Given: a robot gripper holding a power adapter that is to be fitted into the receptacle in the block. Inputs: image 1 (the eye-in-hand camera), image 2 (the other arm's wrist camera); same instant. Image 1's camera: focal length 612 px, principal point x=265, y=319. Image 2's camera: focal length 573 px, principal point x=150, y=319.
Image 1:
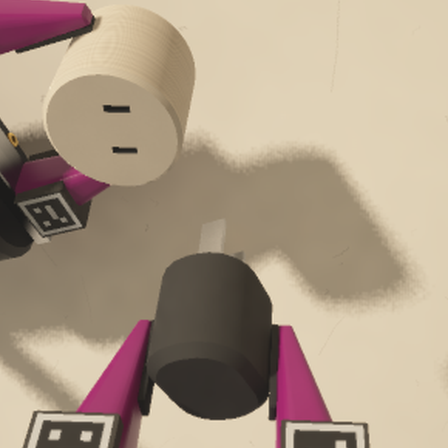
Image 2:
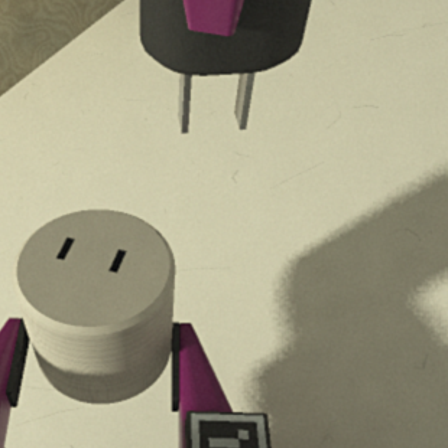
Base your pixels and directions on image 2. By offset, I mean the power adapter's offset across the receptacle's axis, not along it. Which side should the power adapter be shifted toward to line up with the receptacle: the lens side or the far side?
the lens side

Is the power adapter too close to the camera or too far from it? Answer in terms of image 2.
Too far

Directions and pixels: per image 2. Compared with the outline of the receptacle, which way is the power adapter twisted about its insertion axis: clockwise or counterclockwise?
It's twisted counterclockwise.

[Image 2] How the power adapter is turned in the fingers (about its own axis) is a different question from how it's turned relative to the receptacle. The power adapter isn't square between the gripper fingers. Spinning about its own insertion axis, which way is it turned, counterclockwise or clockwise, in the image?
counterclockwise

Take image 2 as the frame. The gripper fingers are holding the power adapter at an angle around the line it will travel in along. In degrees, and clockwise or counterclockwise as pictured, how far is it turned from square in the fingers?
23 degrees, counterclockwise

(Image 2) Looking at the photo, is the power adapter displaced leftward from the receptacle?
No
